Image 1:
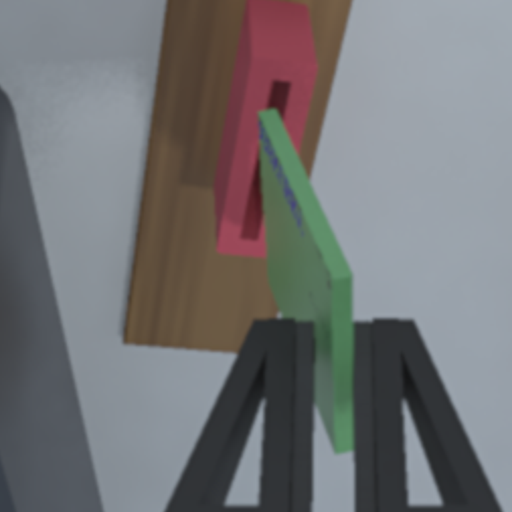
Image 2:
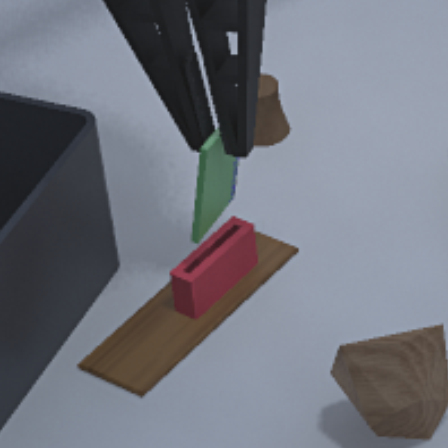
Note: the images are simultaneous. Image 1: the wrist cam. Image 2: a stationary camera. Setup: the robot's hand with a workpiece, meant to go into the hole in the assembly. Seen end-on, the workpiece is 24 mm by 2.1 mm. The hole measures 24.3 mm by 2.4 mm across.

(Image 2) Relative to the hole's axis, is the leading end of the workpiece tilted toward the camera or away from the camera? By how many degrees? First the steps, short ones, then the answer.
If it were straight, the workpiece would be seen about 52° from end-on
It's seen about 51° from end-on
Its tail end leans 52 - 51 = 1° toward the camera, so its leading end points away from the camera
Answer: away, 1°
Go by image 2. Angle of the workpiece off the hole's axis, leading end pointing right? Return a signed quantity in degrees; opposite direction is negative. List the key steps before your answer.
Leading end at [212, 219]
20 mm back along its center line: [219, 162]
If it were straight, that would be at [205, 161]
The difference has a component of 13.3 px right
At about 3.67 px/mm, that's 13.3 / 3.67 = 3.6 mm
Its tail end leans asin(3.6 / 20) = 10° that way, so its leading end points left
Answer: -10
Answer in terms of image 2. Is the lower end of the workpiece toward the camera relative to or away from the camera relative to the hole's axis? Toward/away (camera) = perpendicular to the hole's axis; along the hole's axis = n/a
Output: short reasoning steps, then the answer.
Image 2: leading end at [212, 219], hole at [212, 248]
Image 1: leading end at [271, 198], hole at [264, 164]
Let g be the gap along the axis, d the offset away from image 2's camera, and s the offset to the right in image 2
s ≈ 1.1 mm
In image 2 it looks 7.9 mm out along the axis: 0.78 g + 0.62 d = 7.9
In image 1 it looks 4.1 mm out along the axis: 0.59 g - 0.71 d - 0.37 s = 4.1
Solving: g = 9.1 mm, d = 1.2 mm
Answer: away
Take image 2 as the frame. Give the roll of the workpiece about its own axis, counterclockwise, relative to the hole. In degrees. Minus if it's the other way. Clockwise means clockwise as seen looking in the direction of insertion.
+12
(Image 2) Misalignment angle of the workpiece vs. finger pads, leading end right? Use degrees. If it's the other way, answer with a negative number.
-15
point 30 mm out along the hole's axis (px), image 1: [280, 329]
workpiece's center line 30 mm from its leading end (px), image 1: [338, 358]
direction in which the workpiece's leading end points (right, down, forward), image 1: [-0.26, -0.65, 0.72]
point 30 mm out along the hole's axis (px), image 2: [201, 161]
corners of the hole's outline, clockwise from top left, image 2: [182, 270], [234, 223], [241, 226], [189, 273]
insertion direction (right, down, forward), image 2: [0.04, 0.70, 0.72]
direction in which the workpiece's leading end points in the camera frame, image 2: [-0.15, 0.69, 0.71]
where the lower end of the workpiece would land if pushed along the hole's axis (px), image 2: [216, 245]
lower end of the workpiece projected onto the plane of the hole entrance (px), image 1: [266, 153]
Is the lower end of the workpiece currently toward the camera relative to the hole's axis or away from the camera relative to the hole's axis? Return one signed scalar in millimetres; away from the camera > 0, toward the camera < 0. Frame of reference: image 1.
-1.6
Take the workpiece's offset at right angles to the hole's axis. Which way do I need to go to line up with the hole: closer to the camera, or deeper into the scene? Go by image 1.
Deeper into the scene.
